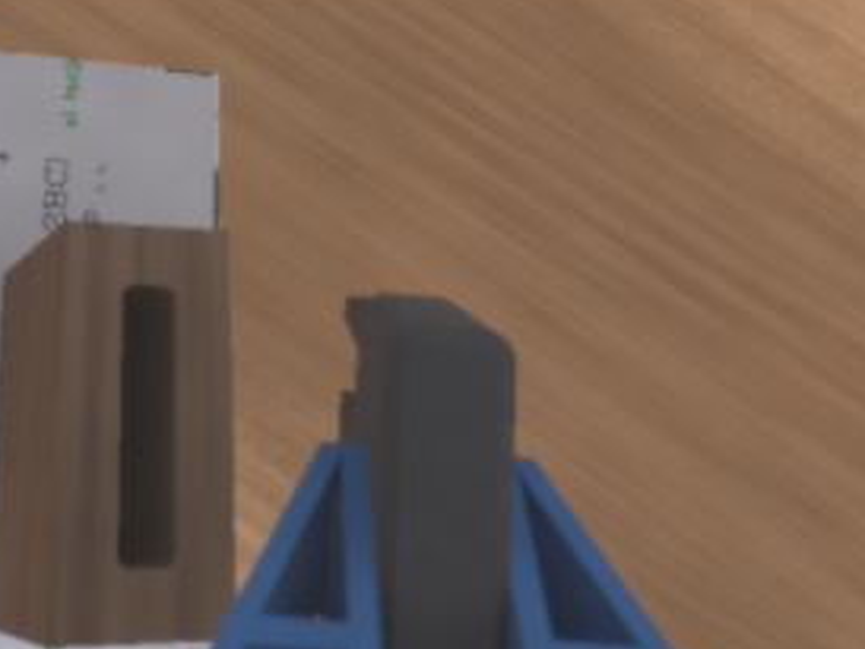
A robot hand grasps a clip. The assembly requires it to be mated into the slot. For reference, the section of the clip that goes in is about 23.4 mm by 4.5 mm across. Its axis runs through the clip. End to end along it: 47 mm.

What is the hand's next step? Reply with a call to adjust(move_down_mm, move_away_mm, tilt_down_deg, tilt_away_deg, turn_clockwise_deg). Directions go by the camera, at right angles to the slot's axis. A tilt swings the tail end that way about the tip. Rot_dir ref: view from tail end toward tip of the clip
adjust(-3.6, -17.0, -11, 23, -3)
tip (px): (363, 417)
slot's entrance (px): (148, 420)
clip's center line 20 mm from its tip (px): (388, 470)
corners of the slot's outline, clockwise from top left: (122, 284), (176, 286), (175, 568), (117, 569)
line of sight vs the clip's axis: 12°
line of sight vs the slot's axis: 17°
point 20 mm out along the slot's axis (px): (221, 401)
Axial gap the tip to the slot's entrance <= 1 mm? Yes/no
no
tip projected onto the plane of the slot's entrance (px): (319, 425)
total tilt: 26°
